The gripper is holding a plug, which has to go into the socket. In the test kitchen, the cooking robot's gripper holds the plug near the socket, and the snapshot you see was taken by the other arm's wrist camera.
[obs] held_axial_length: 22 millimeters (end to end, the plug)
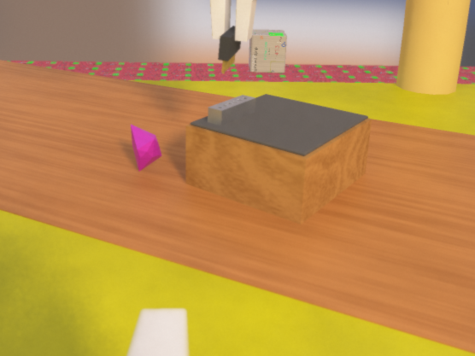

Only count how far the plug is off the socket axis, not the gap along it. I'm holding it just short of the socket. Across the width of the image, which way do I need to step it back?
To the right.
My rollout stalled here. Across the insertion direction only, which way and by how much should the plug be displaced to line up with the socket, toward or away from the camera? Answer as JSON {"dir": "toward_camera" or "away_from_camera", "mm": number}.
{"dir": "toward_camera", "mm": 3.9}
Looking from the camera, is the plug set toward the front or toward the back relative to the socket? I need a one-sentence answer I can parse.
It is set toward the back.
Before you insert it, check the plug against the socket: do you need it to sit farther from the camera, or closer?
Closer
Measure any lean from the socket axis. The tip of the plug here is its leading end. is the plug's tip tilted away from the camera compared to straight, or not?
yes
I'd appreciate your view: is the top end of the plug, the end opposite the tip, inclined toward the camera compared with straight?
Yes
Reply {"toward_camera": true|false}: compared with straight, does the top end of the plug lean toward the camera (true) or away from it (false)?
{"toward_camera": true}
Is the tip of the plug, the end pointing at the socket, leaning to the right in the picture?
No
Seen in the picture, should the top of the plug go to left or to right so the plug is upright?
left
